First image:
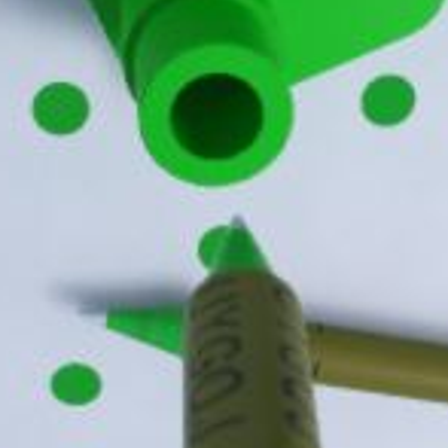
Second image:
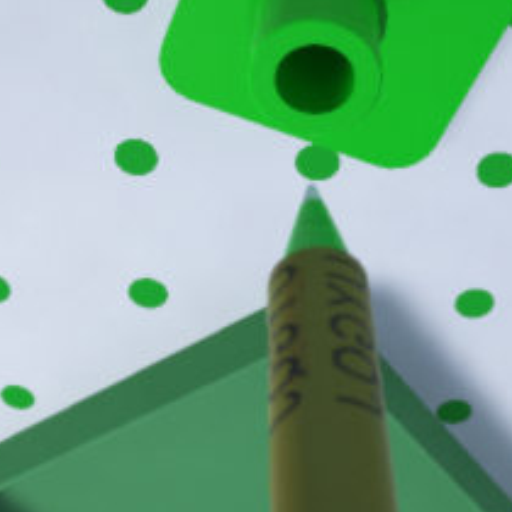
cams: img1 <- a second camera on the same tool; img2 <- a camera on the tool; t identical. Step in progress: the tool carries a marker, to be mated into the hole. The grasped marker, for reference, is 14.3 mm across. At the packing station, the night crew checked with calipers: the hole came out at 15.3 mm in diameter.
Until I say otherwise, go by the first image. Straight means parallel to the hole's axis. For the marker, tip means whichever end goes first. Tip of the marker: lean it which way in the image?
Left

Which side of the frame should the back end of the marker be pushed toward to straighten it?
Right
